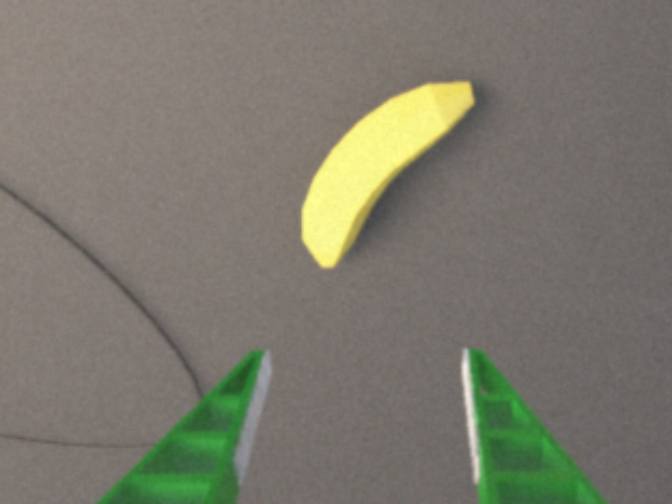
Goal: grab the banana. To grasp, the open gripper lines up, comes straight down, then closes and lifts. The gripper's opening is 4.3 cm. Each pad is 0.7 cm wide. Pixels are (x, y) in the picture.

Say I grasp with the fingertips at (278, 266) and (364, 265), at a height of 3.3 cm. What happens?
The fingers miss it, and close on air.
